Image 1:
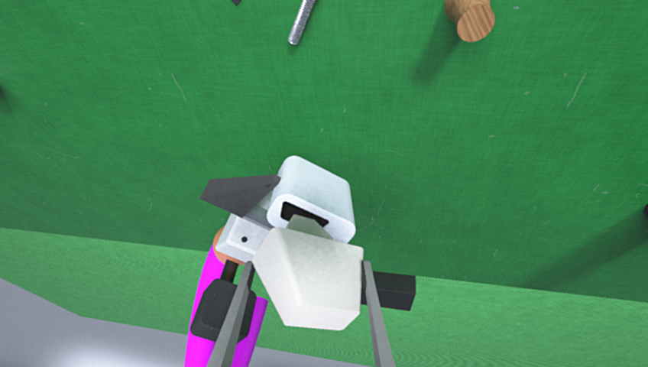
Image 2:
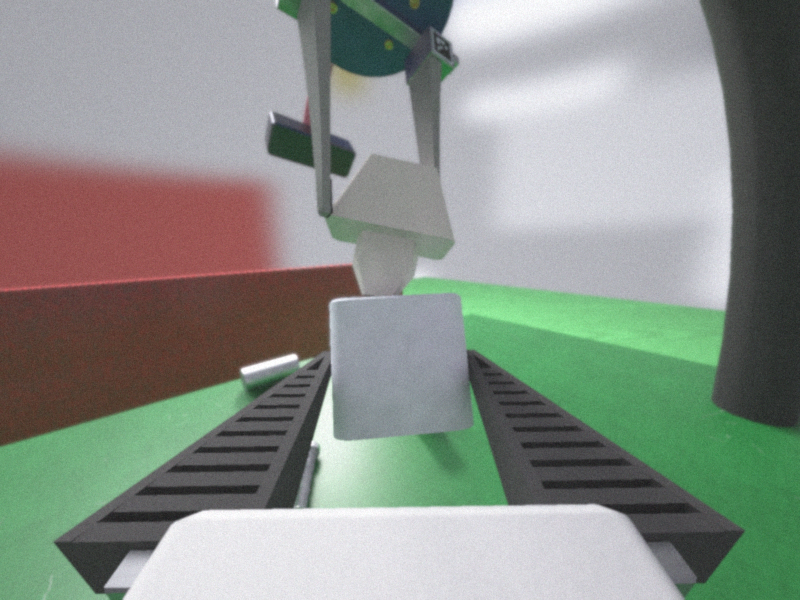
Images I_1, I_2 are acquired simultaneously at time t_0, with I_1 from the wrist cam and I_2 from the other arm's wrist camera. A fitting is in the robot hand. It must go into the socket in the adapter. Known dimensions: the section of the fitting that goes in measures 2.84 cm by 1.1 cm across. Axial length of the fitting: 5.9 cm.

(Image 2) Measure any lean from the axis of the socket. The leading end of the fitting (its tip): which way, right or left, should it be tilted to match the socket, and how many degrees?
Right, 14°
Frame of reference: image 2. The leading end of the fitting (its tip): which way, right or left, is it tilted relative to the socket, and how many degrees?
Left, 14°
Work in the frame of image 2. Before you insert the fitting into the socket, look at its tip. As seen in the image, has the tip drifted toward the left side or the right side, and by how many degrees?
The left side, 14 degrees
